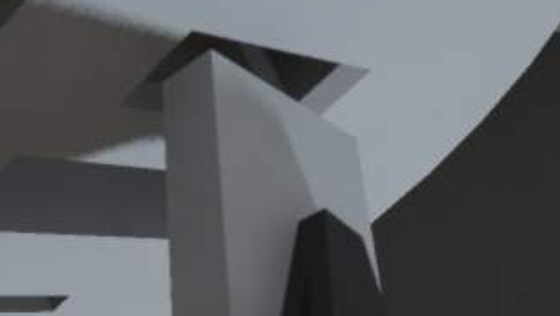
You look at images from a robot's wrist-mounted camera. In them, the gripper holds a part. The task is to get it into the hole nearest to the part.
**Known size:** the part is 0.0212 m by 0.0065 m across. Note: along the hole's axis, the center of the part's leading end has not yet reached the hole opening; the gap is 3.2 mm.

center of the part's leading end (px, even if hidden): (262, 104)
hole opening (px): (252, 86)
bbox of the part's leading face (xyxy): [175, 50, 343, 152]
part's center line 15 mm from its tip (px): (276, 233)
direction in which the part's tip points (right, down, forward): [-0.11, -0.78, 0.62]
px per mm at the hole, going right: 9.9
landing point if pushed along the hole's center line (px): (251, 79)
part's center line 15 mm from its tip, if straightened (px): (321, 233)
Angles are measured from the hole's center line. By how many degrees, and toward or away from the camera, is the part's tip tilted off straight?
11 degrees, away from the camera.
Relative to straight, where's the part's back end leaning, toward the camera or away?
It's leaning toward the camera.
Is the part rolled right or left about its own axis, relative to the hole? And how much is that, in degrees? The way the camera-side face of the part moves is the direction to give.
6° right
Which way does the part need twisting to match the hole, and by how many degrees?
Counterclockwise, 6°
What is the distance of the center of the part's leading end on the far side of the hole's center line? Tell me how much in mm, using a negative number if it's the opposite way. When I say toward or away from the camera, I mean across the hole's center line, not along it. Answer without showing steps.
-1.4
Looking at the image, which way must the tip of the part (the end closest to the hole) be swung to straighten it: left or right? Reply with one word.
left
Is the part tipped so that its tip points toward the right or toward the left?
Its tip points toward the right.
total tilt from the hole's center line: 18°
